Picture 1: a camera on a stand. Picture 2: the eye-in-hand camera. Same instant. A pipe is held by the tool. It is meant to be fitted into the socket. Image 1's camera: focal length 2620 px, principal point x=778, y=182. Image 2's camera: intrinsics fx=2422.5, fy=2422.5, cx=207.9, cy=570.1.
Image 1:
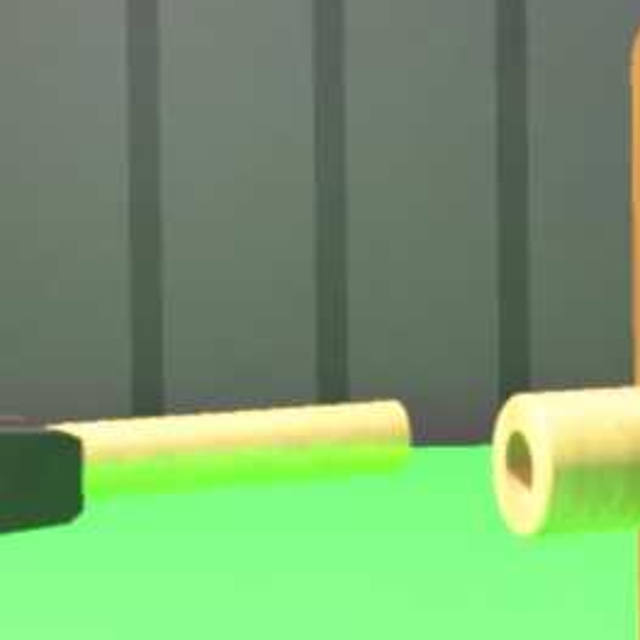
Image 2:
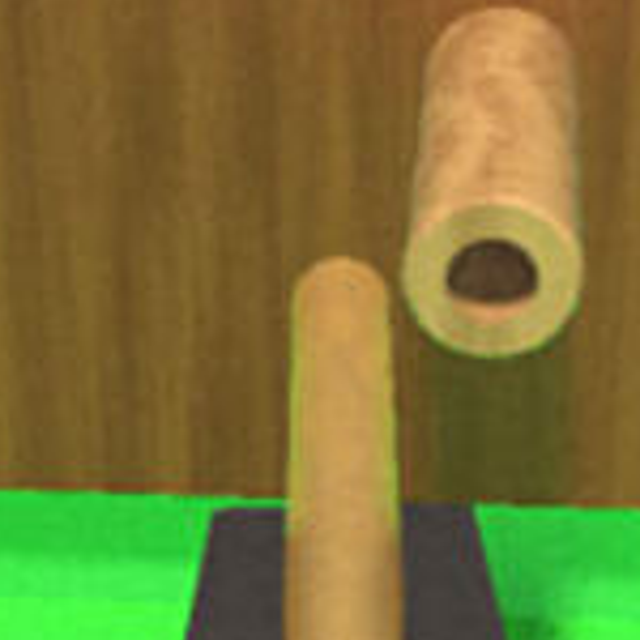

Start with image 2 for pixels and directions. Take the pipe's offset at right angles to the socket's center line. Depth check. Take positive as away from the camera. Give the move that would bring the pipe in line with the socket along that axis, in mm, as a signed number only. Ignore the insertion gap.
+1.3

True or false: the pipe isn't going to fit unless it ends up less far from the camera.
False

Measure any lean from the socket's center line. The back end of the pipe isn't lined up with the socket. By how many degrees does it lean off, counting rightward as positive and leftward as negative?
+4°

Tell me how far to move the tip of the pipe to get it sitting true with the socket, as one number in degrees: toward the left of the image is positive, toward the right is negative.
-4°

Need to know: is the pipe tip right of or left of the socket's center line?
left
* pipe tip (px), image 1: x=395, y=437
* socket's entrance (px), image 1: x=519, y=467
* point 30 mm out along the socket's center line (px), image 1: x=176, y=493
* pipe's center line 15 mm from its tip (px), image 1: x=233, y=450
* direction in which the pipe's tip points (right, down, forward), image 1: [0.84, -0.02, 0.54]
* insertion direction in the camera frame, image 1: [0.88, -0.02, 0.48]
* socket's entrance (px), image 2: x=491, y=280
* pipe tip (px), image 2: x=340, y=301
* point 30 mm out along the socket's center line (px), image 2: x=481, y=511
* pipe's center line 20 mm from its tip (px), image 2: x=342, y=455
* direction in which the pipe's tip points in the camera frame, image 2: [0.04, -0.55, 0.83]
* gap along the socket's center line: 7.6 mm
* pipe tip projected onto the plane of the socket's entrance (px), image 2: x=348, y=250
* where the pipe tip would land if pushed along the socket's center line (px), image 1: x=475, y=432

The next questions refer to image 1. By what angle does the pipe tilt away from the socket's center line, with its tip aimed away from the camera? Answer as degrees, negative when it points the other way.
4

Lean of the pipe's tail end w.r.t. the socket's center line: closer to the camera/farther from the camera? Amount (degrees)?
4 deg closer
